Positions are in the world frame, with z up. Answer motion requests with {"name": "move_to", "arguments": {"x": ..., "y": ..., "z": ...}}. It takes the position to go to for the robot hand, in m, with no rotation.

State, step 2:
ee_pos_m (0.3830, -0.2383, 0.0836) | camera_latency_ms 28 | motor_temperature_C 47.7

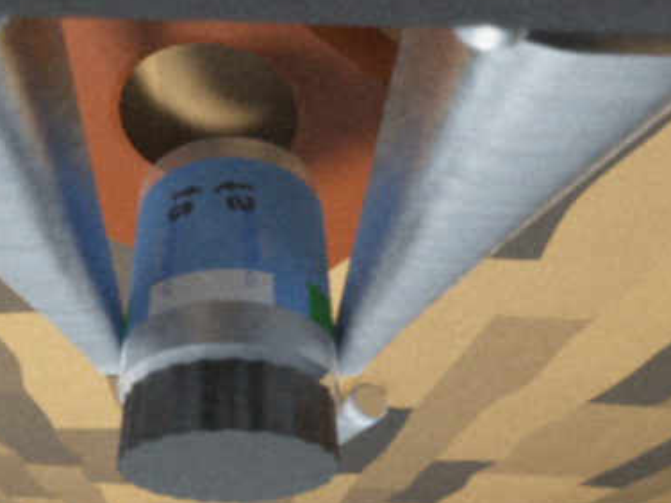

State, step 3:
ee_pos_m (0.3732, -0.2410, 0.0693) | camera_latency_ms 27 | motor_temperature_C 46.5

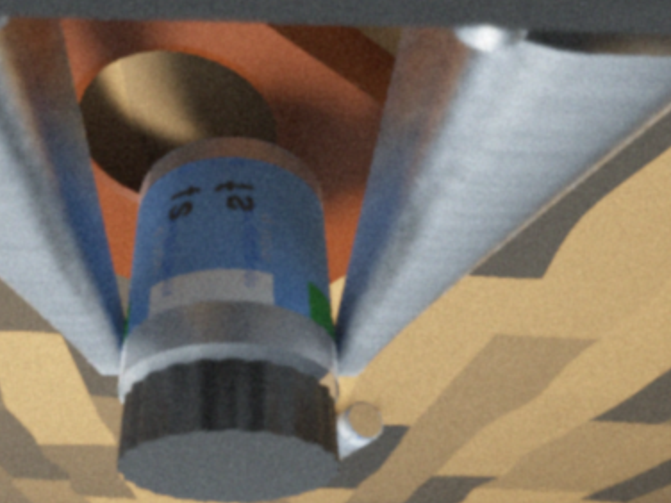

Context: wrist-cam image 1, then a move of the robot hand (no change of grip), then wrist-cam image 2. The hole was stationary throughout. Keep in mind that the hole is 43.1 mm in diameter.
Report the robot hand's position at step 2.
(0.3830, -0.2383, 0.0836)

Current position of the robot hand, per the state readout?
(0.3732, -0.2410, 0.0693)

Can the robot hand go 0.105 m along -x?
{"name": "move_to", "arguments": {"x": 0.2682, "y": -0.2410, "z": 0.0693}}
